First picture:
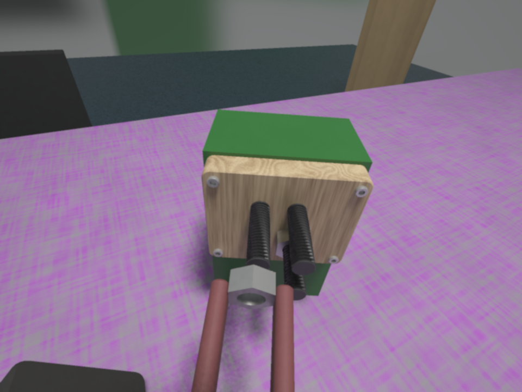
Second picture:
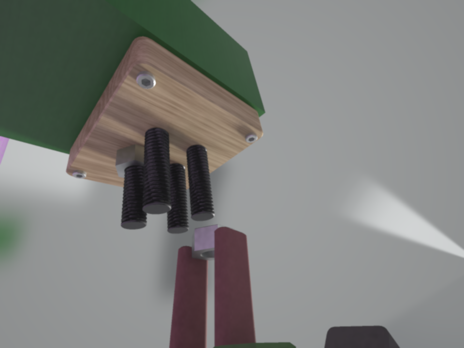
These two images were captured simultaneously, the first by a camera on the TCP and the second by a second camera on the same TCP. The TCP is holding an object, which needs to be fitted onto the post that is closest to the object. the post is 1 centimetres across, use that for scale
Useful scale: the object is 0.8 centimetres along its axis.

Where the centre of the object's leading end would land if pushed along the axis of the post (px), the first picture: (253, 261)
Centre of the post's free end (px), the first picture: (257, 266)
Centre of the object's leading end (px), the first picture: (252, 276)

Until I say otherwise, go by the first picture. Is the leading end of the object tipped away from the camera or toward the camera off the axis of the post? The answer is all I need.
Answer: Toward

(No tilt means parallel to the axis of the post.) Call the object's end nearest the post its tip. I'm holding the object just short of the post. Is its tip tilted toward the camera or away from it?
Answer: Toward the camera.

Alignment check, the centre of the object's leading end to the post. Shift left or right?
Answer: Right

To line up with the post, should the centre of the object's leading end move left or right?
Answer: Right

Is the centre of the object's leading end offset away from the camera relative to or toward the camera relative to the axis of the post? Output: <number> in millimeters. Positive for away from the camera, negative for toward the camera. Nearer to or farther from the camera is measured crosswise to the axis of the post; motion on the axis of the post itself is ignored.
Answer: -3
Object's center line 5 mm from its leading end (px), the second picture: (213, 245)
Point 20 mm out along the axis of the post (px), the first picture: (256, 315)

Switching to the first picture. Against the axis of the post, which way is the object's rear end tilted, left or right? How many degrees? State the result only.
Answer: 1° left
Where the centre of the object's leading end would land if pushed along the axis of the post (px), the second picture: (211, 216)
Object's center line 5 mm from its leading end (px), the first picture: (251, 289)
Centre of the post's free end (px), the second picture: (203, 217)
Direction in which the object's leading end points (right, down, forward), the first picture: [0.04, -0.73, 0.68]
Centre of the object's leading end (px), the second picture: (213, 232)
